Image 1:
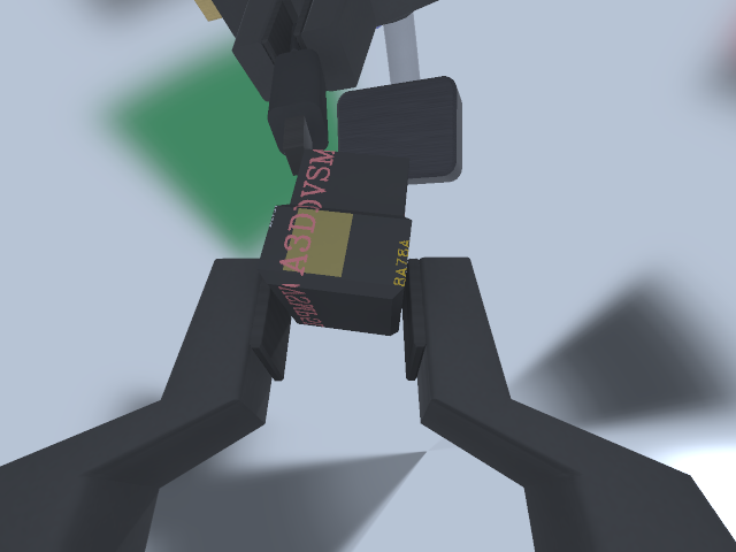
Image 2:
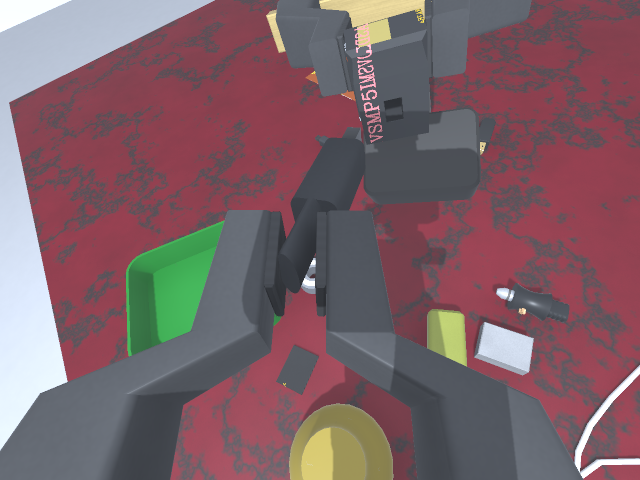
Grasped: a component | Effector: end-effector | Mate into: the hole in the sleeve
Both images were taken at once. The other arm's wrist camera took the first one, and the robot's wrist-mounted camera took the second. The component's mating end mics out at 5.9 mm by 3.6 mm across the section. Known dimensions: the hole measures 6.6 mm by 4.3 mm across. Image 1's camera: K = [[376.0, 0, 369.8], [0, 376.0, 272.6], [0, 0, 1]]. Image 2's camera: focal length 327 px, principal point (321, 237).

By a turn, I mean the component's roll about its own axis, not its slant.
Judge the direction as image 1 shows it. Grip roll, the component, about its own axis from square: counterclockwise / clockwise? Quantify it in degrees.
clockwise, 7°

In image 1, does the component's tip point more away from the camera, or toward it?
toward

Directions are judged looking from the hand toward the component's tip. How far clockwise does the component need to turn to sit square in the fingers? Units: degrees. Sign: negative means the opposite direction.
7
